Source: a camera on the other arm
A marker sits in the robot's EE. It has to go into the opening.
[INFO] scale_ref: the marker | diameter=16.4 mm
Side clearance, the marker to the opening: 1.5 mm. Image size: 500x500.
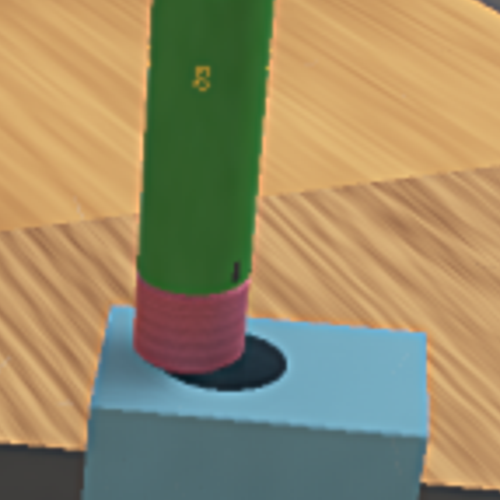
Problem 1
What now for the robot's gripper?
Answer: Move the marker 5.0 mm to the right and 1.3 mm nearer to the camera. Then slide it straight in.

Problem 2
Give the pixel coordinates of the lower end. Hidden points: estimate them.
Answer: (187, 350)

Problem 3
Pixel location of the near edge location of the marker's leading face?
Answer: (184, 373)

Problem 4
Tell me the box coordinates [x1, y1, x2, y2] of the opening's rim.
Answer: [155, 329, 287, 391]

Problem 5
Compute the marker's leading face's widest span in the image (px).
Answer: 97 px

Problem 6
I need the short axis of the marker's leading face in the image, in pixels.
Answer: 47 px

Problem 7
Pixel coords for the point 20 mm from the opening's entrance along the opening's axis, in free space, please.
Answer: (235, 233)

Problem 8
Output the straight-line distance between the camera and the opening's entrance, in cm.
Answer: 35.0 cm

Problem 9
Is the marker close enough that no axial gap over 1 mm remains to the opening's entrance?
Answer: yes

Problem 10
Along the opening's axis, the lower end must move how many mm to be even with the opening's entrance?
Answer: 0.4 mm

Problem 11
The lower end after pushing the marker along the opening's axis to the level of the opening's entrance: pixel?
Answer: (187, 352)
